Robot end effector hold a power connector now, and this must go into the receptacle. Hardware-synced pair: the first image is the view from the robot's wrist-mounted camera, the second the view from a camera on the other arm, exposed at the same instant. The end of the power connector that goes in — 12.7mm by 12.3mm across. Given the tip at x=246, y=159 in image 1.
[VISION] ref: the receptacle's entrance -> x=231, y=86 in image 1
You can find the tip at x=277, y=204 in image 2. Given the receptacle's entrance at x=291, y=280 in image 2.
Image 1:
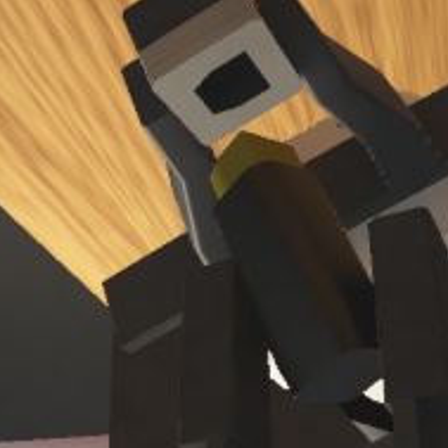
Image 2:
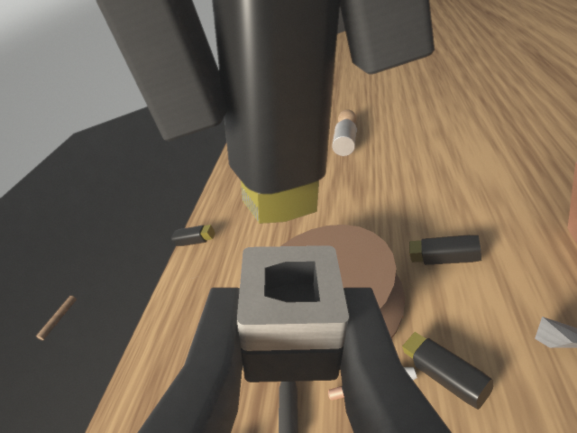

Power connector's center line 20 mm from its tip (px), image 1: x=286, y=242
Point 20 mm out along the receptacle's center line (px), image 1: x=266, y=156
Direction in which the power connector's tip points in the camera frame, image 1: [-0.36, -0.84, 0.42]
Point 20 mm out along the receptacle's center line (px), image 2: x=292, y=215
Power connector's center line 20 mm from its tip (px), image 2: x=275, y=114
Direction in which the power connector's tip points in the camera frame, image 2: [0.00, 0.79, 0.62]
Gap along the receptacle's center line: 20.7 mm
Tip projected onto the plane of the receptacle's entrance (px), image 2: x=277, y=272
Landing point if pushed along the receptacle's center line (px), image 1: x=211, y=86

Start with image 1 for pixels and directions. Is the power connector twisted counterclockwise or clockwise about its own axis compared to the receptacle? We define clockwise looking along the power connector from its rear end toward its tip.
Counterclockwise

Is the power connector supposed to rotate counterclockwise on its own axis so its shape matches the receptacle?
No

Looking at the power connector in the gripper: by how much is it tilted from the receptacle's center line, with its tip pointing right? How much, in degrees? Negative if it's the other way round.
0

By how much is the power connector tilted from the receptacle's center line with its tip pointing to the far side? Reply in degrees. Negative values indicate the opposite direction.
0

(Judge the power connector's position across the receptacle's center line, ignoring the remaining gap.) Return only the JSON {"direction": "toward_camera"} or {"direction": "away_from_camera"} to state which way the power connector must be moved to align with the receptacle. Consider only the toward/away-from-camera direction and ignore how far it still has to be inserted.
{"direction": "away_from_camera"}

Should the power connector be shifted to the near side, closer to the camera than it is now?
No
